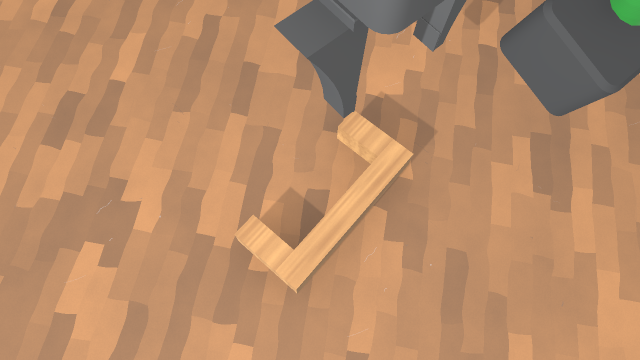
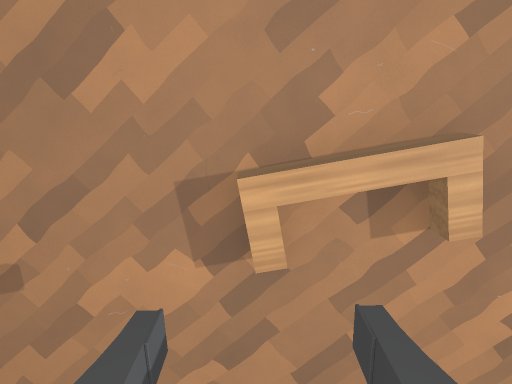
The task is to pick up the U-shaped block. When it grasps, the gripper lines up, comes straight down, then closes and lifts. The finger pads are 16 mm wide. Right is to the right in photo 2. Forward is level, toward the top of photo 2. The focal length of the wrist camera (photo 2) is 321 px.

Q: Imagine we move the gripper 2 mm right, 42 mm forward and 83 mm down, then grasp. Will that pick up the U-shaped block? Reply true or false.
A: false
